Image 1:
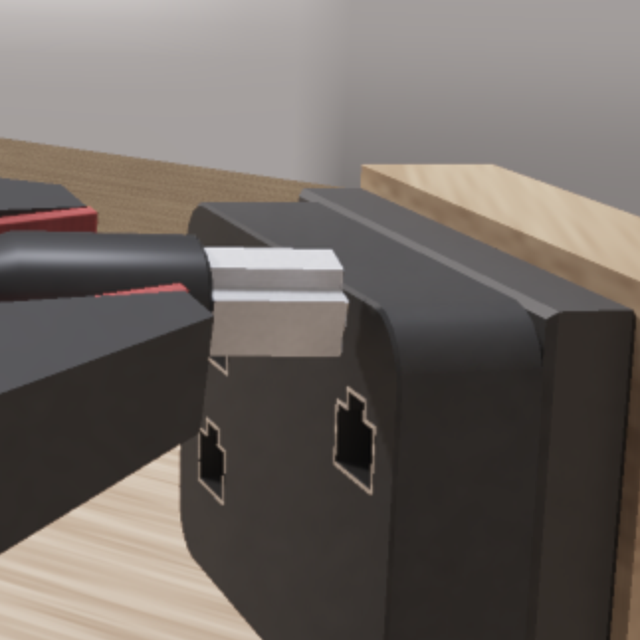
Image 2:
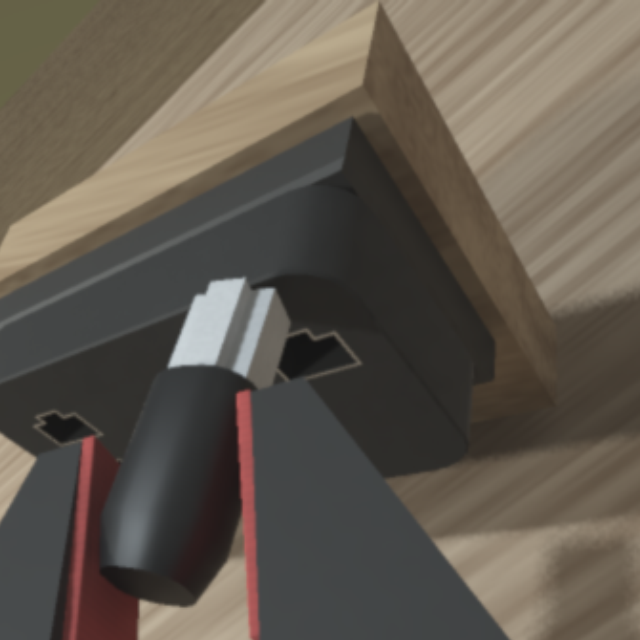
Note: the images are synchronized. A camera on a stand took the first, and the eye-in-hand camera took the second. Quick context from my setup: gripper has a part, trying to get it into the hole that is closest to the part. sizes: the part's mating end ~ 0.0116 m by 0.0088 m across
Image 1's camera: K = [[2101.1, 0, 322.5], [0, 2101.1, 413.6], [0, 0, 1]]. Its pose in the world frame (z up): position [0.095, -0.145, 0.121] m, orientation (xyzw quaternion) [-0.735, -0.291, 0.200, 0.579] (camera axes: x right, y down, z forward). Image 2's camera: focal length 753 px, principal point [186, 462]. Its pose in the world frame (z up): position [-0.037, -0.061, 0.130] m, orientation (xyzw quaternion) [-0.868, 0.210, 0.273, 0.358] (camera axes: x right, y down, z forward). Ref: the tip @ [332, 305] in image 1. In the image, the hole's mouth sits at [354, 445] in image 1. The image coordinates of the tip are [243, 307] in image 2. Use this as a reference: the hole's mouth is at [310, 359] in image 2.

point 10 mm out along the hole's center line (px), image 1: [269, 450]
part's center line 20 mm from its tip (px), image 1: [153, 302]
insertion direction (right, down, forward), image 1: [0.95, -0.04, 0.32]
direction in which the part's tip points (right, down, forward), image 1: [0.96, 0.00, 0.27]
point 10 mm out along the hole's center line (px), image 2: [300, 413]
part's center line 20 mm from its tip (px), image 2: [201, 429]
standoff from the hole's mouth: 3 mm
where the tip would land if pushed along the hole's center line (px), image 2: [248, 289]
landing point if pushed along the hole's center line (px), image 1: [360, 304]

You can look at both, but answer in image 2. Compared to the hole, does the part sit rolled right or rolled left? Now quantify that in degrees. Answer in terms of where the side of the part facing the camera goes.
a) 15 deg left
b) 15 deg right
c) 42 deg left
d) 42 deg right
b

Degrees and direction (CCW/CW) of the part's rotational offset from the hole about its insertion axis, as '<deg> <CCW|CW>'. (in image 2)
15 CW

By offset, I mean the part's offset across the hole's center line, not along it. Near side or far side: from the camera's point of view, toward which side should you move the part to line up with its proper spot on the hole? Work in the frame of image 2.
Far side

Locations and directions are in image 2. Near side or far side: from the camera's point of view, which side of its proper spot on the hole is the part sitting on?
Near side

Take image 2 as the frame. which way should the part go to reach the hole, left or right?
right

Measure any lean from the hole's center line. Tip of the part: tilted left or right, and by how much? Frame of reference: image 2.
Right by 3°

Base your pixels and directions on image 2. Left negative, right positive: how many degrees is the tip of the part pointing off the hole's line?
3°

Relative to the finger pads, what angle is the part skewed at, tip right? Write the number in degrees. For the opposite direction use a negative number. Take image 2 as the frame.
19

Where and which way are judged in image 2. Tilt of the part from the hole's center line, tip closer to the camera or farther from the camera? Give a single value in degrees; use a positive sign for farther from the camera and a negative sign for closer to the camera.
-1

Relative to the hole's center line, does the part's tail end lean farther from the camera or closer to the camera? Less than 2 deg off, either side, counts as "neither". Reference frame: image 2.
neither
